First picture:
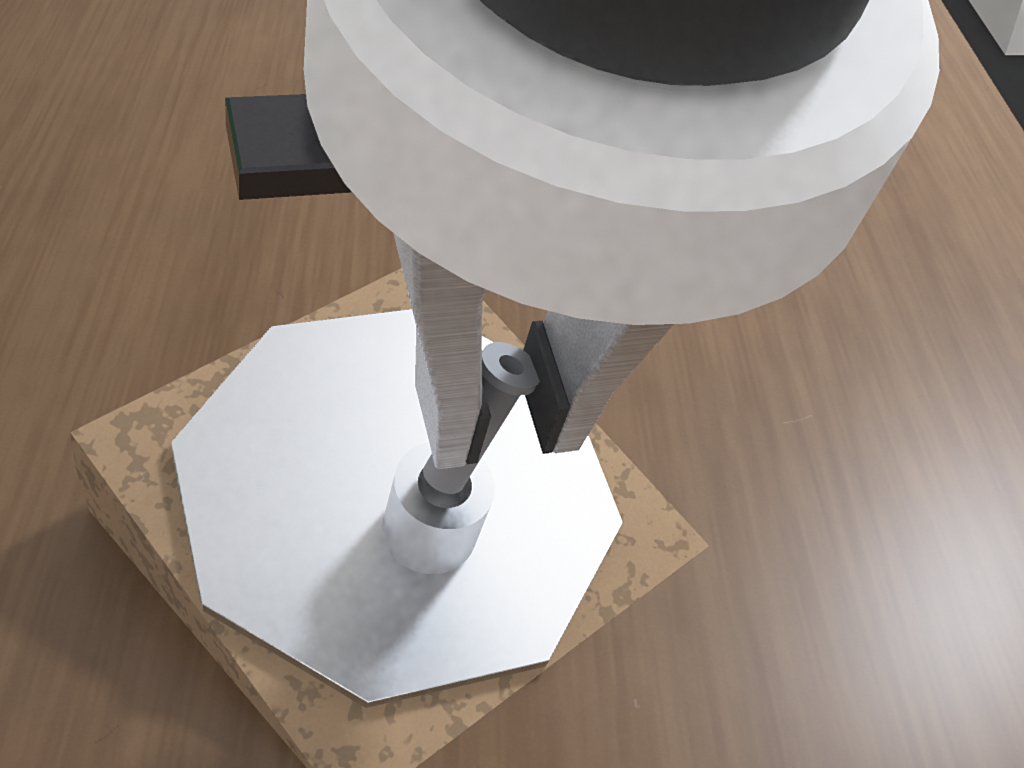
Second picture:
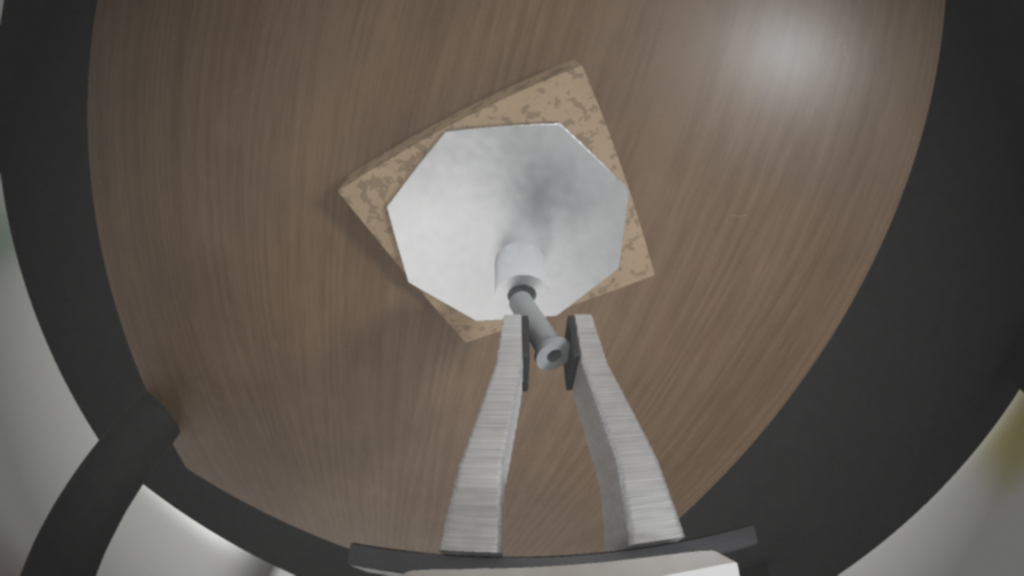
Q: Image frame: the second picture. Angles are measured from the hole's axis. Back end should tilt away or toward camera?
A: away

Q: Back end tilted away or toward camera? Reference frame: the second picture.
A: toward

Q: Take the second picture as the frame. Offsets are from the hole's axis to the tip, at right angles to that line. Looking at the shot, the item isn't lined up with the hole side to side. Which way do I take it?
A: Right

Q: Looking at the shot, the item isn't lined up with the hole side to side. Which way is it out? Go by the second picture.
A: Left

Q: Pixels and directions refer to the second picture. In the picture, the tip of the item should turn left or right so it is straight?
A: right

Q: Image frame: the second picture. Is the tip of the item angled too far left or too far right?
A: Too far left
